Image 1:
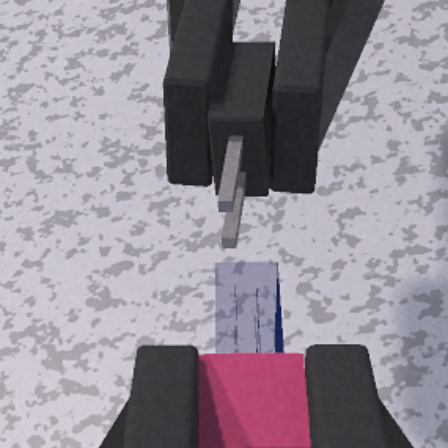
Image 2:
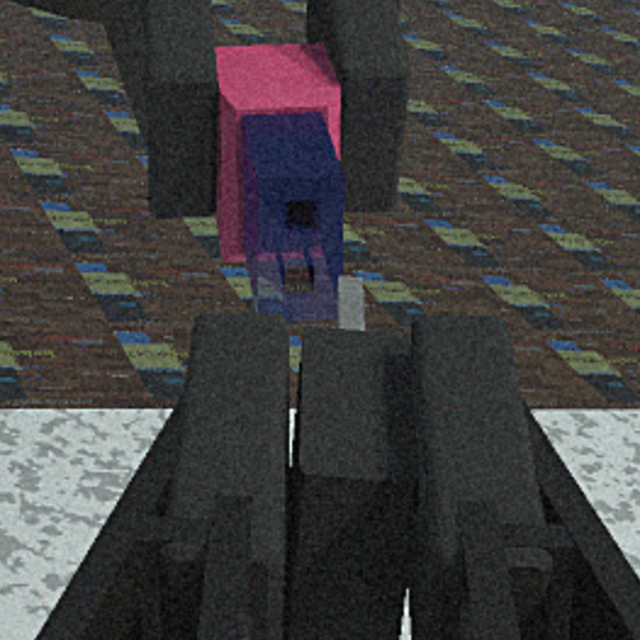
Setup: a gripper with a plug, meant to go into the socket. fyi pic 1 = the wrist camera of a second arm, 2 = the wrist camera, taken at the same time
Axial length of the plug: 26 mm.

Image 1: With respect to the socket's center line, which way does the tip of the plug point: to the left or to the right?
left
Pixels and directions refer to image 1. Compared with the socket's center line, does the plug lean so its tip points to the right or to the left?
left
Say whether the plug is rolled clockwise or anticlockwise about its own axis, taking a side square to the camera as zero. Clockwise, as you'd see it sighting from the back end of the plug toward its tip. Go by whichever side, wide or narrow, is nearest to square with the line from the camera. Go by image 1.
clockwise
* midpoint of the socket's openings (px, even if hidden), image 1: [245, 302]
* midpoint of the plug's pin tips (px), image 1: [227, 225]
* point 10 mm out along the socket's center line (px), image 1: [242, 233]
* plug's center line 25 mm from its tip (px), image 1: [250, 85]
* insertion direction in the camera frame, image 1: [-0.01, 0.72, -0.69]
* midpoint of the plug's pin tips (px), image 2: [345, 322]
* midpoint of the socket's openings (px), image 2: [300, 250]
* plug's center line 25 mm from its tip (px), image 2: [349, 553]
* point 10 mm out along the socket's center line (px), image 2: [318, 317]
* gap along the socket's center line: 11.1 mm
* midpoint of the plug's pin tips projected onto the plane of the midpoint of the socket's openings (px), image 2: [323, 247]
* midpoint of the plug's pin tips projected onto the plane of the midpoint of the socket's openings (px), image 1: [229, 301]
